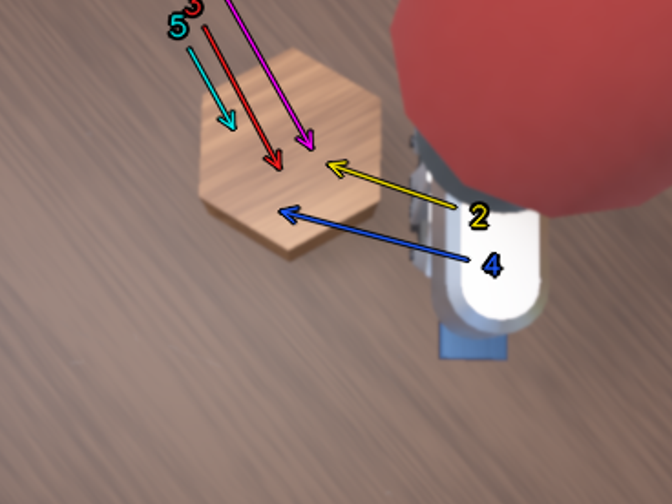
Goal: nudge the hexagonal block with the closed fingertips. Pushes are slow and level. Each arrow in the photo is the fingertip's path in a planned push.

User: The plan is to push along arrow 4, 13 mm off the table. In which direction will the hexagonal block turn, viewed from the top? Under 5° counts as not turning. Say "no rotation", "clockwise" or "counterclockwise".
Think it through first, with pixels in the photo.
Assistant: The push goes from (467, 260) to (281, 211).
In the photo, it goes mostly left.
The center of mass is at (291, 158).
The push's line passes below the center of mass.
Pushing left, below the center of mass, turns it clockwise.
Answer: clockwise
